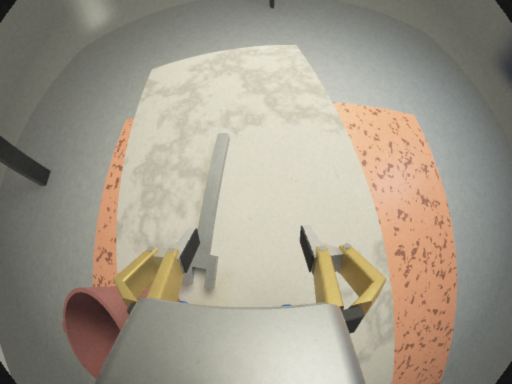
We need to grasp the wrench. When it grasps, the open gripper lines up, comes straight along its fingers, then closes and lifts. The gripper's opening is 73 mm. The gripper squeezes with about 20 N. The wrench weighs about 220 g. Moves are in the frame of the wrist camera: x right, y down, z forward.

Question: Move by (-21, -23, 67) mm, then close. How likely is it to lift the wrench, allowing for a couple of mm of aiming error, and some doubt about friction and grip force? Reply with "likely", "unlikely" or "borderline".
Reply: borderline

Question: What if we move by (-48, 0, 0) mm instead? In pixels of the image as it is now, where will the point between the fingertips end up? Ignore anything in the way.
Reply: (183, 233)

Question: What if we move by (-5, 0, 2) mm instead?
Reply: (241, 234)

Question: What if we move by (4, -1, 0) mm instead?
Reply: (254, 234)
